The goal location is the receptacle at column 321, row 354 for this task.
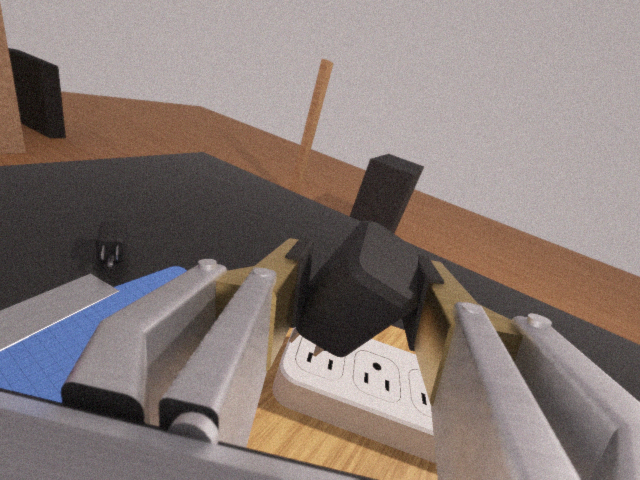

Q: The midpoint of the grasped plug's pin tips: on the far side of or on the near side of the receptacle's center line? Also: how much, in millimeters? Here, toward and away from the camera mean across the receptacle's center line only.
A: near side, 25.6 mm
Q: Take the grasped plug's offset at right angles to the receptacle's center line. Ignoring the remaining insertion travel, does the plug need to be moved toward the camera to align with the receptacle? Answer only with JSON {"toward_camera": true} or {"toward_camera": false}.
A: {"toward_camera": false}
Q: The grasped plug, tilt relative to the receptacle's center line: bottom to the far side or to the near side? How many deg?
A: far side, 13 degrees
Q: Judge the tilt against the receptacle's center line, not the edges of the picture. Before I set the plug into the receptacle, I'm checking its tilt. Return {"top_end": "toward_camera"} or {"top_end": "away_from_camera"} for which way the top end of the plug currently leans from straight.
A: {"top_end": "toward_camera"}
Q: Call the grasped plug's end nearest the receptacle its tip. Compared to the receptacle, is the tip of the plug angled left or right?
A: Left.
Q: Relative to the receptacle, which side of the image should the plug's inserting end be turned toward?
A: Right
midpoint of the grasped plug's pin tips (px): [307, 334]
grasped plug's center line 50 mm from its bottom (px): [368, 278]
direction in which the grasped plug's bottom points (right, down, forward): [-0.47, 0.61, 0.63]
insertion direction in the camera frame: [-0.27, 0.85, 0.44]
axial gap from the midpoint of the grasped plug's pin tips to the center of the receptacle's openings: 34.7 mm
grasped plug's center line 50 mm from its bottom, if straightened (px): [339, 244]
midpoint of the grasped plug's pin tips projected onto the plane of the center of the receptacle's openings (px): [290, 381]
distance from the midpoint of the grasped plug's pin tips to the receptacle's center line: 27.8 mm
